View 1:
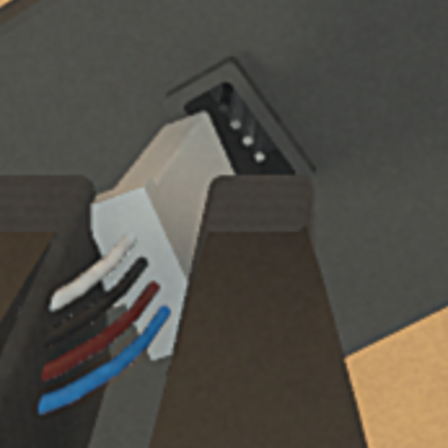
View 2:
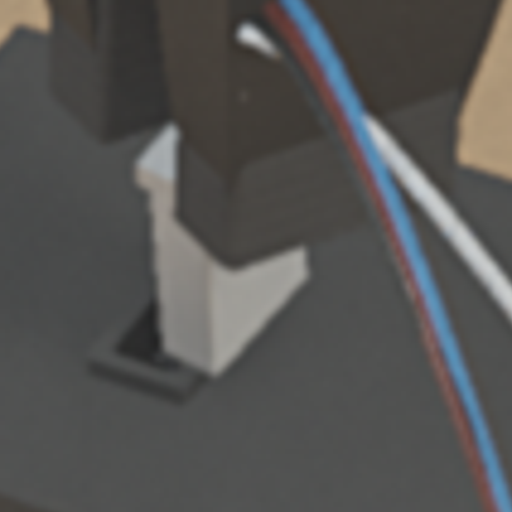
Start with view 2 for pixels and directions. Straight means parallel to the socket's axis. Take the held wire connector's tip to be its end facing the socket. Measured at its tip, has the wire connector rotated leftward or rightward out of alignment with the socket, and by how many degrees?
Rightward, 4°
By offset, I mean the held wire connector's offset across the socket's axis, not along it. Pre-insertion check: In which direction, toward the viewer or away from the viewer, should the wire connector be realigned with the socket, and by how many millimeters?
Away from the viewer, 1.0 mm
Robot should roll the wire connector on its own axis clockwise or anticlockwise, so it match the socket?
anticlockwise
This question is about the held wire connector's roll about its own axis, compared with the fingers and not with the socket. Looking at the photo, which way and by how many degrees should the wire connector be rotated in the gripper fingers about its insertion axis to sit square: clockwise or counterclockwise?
clockwise, 22°
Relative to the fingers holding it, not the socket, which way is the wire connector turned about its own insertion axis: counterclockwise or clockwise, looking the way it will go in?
Counterclockwise
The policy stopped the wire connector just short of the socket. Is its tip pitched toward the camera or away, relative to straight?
Its tip is pitched away from the camera.
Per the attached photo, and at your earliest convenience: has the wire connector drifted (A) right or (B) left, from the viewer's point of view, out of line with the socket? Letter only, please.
A
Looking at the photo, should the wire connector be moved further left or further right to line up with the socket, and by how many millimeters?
Further left, 3.7 mm
